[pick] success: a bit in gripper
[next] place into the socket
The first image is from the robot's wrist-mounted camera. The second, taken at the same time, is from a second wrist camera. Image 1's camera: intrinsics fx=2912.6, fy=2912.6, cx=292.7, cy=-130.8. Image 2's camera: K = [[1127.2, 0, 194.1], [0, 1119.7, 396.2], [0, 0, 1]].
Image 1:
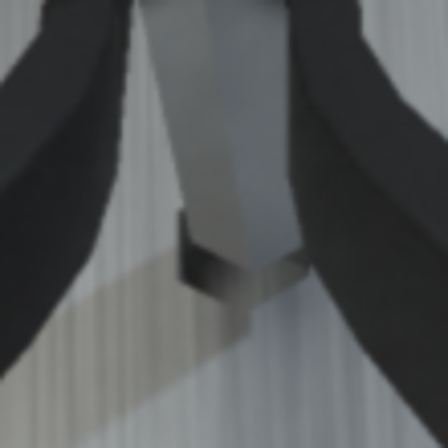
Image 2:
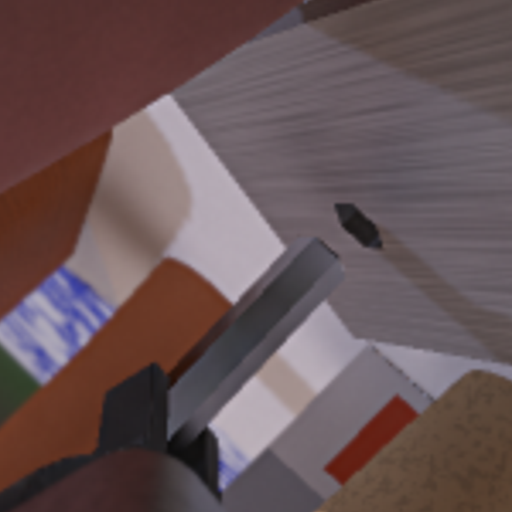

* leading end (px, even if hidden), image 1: (254, 210)
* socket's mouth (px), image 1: (242, 243)
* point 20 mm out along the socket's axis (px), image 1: (231, 93)
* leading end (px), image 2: (324, 254)
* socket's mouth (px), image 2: (358, 226)
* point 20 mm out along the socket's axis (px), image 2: (253, 328)
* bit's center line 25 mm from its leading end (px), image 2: (194, 391)
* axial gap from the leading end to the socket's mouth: 6.6 mm
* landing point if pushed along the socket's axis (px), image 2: (358, 221)
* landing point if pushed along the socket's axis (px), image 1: (257, 255)
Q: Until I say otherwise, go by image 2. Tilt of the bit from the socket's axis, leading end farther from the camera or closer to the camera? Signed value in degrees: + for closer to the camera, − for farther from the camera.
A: +1
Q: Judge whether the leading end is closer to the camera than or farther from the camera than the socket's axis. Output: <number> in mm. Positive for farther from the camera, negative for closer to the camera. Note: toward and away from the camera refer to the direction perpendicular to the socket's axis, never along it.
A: -1.1
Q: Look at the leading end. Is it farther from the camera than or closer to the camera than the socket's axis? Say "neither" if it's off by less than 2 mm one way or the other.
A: neither
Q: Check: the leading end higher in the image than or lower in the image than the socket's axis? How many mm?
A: higher, 0.5 mm
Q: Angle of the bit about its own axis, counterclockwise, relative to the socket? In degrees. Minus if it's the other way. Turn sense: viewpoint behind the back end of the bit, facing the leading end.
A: -2
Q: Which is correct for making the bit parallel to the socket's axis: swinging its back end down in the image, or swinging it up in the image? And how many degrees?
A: up, 2°
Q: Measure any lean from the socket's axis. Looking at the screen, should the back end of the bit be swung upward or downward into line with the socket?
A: upward
